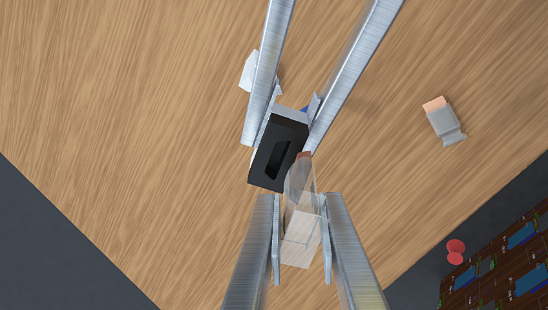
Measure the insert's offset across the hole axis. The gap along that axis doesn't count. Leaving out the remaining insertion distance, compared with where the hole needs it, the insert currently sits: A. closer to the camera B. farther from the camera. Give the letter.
B

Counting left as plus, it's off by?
-10 mm

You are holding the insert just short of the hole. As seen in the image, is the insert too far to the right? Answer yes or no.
Yes

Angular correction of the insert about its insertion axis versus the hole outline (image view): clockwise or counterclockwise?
clockwise

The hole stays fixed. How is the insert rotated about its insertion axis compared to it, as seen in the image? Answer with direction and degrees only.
counterclockwise 4 degrees
